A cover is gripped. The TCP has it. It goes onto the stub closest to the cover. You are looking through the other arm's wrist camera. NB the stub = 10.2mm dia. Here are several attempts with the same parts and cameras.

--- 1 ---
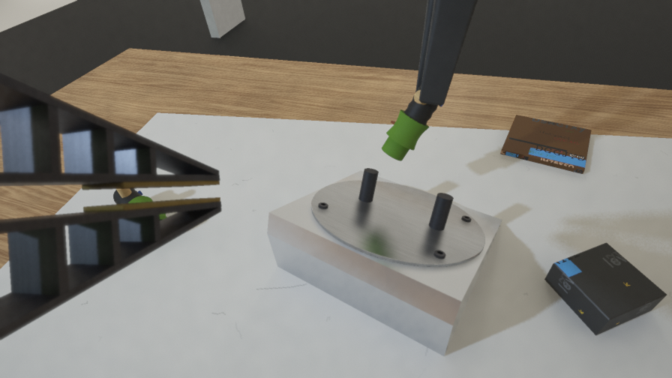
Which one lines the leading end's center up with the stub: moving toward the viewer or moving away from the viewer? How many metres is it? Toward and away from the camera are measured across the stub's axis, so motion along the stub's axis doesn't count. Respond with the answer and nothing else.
Toward, 0.013 m
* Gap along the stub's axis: 0.011 m

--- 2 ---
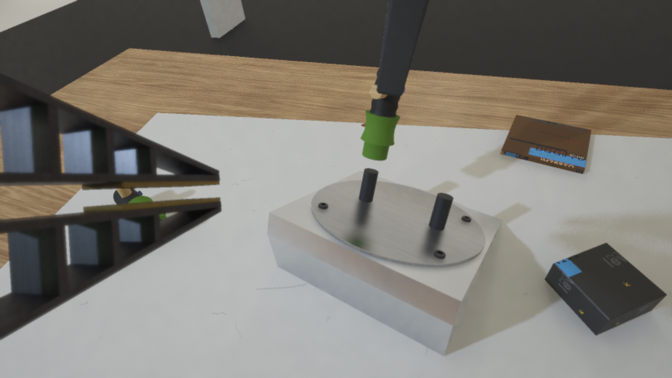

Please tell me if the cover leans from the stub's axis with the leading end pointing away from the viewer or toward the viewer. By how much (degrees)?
0°

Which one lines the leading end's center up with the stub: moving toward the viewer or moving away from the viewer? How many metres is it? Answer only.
0.000 m
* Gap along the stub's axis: 0.010 m

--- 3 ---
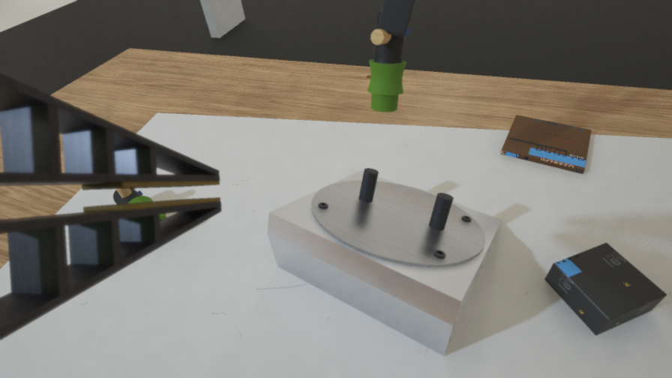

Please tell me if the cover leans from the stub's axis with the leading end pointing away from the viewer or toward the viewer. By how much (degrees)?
Away, 5°

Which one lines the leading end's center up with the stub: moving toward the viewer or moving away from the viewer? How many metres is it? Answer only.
0.000 m
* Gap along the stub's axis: 0.043 m
